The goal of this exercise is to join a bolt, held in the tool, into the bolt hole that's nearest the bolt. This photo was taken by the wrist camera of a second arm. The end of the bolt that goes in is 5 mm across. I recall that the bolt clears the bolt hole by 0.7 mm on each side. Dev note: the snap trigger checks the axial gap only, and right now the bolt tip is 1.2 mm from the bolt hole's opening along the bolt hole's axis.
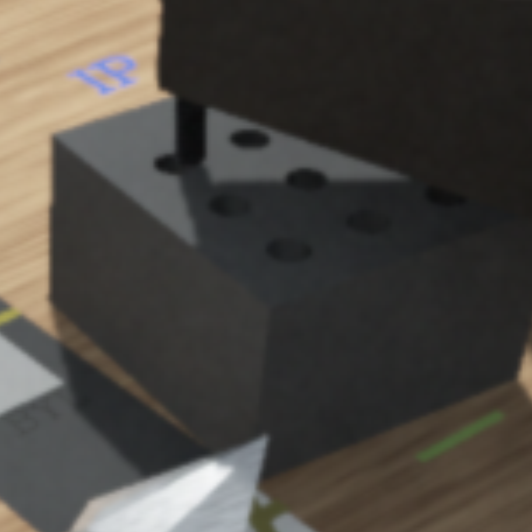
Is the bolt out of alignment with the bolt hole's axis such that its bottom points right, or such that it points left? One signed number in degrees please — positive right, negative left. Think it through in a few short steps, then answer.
Bottom at (190, 158)
10 mm back along its center line: (190, 99)
If it were straight, that would be at (194, 99)
The difference has a component of 4.0 px left
At about 6.86 px/mm, that's 4.0 / 6.86 = 0.6 mm
Its tail end leans asin(0.6 / 10) = 3° that way, so its bottom points right
Answer: 3
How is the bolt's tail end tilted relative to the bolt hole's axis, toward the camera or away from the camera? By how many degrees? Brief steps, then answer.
If it were straight, the bolt would be seen about 60° from end-on
It's seen about 61° from end-on
Its tail end leans 61 - 60 = 1° away from the camera, so its bottom points toward the camera
Answer: away, 1°
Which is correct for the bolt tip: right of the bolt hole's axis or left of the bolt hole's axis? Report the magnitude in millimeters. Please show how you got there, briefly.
Bottom at (190, 158), bolt hole at (174, 164)
Gap along the axis ≈ 1.2 mm
Pushed straight in, it lands at (189, 165)
Its miss has a component of 15.7 px right
Scale that way ≈ 6.66 px/mm
Offset = 15.7 / 6.66 = 2.4 mm
Answer: right, 2.4 mm
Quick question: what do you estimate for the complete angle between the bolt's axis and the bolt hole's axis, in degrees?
3°
